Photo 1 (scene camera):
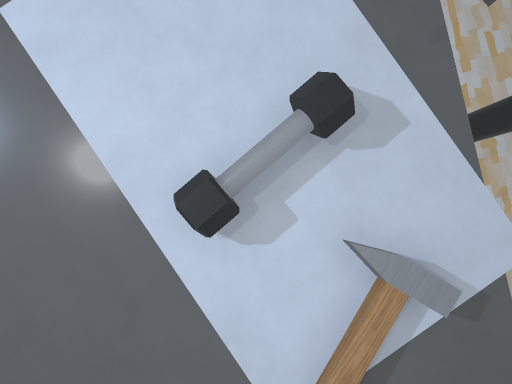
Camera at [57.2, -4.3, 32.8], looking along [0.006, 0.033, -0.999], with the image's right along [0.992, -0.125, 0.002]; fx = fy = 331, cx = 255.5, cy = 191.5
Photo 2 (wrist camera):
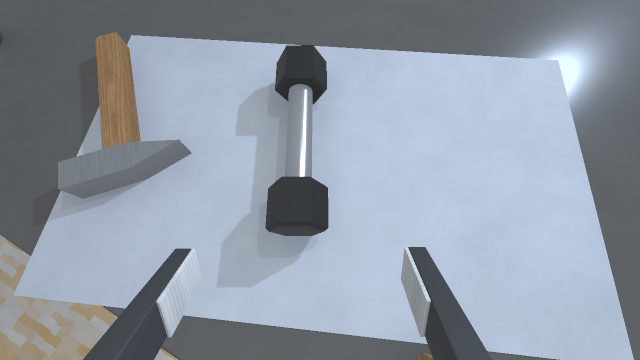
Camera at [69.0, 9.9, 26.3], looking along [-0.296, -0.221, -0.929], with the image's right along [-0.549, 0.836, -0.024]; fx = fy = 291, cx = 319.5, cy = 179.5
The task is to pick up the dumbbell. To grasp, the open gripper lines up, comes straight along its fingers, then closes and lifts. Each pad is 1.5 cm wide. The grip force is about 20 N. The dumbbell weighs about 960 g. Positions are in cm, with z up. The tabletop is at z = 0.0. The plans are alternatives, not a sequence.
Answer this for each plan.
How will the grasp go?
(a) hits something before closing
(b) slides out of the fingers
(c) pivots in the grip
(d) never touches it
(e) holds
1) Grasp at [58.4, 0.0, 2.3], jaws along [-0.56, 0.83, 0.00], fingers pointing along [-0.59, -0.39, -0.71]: e
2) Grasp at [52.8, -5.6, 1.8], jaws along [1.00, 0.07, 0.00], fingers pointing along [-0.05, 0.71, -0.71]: b
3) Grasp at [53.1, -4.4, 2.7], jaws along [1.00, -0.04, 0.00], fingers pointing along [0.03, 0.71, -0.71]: b
